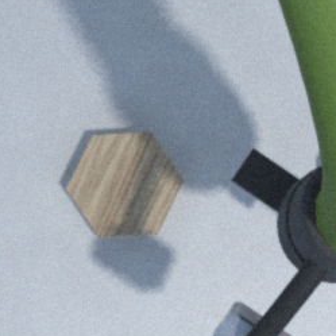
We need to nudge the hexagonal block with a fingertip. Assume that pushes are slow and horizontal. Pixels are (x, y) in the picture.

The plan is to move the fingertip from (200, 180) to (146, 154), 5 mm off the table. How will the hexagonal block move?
It slides, and turns counterclockwise by about 20° (seen from above).
